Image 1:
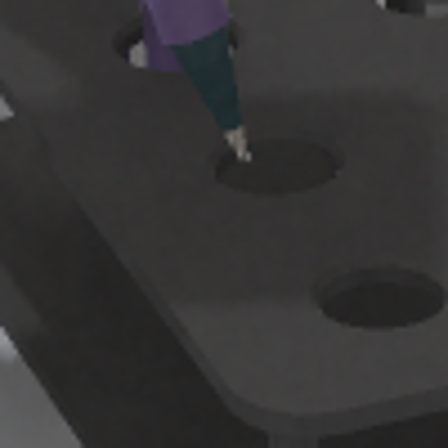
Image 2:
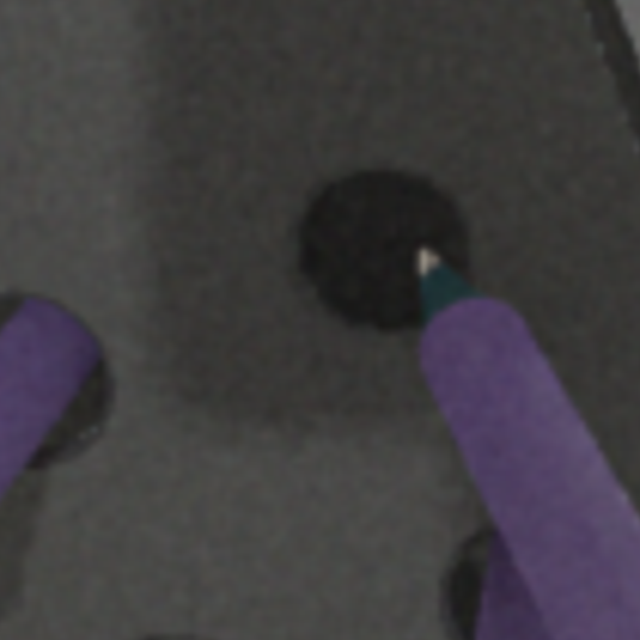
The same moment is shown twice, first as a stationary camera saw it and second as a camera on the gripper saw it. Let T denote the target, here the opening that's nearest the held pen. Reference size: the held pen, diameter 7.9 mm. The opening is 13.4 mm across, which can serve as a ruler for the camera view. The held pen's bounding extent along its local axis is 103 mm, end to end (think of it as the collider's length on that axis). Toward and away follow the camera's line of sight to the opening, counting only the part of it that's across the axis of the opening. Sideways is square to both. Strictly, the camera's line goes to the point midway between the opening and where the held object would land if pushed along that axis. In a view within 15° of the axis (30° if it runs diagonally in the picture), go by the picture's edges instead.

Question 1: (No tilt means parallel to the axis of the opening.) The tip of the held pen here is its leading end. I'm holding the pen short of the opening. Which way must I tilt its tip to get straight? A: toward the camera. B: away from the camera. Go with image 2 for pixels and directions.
B

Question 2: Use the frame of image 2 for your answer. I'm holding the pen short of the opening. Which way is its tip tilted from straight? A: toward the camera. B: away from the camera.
A

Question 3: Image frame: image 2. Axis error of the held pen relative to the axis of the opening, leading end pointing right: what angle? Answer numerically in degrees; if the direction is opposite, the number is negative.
-20

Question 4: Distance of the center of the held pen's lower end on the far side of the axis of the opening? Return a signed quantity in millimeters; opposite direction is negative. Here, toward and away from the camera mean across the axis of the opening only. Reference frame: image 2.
-1.4
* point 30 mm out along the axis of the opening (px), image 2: (329, 384)
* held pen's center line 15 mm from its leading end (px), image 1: (197, 33)
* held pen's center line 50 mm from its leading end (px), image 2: (620, 620)
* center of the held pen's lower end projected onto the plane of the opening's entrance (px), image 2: (425, 254)
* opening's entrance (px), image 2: (381, 256)
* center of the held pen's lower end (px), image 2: (424, 255)
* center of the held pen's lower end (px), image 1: (245, 160)
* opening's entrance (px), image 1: (276, 160)
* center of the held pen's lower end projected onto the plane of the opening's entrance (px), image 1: (245, 162)
